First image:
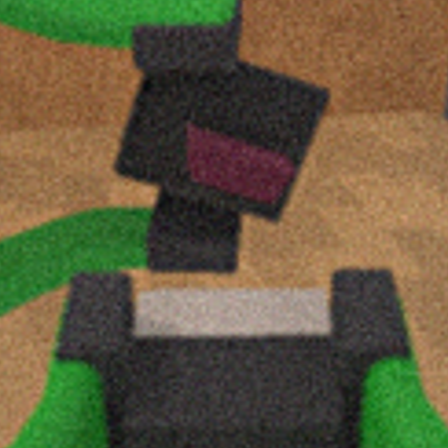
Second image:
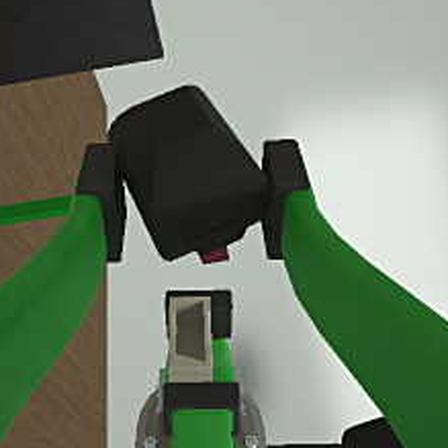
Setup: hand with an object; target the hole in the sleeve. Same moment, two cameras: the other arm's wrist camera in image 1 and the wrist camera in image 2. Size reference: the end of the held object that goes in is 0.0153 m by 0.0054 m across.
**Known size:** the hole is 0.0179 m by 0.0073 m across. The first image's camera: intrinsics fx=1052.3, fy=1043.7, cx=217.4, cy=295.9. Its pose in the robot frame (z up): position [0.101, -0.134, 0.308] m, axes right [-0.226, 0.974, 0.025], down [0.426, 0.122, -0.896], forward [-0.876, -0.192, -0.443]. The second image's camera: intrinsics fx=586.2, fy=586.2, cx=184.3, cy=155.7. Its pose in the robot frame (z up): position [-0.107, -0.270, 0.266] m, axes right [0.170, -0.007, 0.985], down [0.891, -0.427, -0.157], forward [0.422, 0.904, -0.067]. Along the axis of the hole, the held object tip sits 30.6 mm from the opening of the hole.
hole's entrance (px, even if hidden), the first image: (232, 324)
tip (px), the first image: (240, 176)
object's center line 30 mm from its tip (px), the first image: (215, 117)
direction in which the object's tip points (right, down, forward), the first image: [0.12, 0.43, -0.90]
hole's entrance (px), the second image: (189, 330)
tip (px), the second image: (203, 240)
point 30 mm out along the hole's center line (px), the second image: (187, 247)
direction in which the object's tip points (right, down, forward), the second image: [0.17, 0.69, 0.70]
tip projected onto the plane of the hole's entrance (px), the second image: (204, 325)
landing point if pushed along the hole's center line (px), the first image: (243, 299)

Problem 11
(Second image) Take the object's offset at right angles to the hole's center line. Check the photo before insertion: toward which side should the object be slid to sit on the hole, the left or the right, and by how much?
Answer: The left, 4 mm

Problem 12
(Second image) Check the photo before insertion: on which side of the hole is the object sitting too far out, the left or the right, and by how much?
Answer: The right, 4 mm

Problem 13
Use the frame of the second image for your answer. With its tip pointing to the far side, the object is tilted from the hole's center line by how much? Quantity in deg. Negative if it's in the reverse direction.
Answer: 7.4

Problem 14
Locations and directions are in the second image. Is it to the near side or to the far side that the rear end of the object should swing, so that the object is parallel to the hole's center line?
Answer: far side

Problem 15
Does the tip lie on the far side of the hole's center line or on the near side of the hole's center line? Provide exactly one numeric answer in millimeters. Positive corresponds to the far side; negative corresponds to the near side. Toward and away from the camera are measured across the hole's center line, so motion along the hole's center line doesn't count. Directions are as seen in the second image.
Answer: 1

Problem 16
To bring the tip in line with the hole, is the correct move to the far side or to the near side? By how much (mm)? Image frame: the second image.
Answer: near side, 1 mm

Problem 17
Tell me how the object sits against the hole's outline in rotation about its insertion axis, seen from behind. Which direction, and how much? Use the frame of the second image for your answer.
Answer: Counterclockwise, 21.5 degrees

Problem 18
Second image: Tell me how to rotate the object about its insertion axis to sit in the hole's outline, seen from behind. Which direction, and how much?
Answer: Clockwise, 21.5 degrees
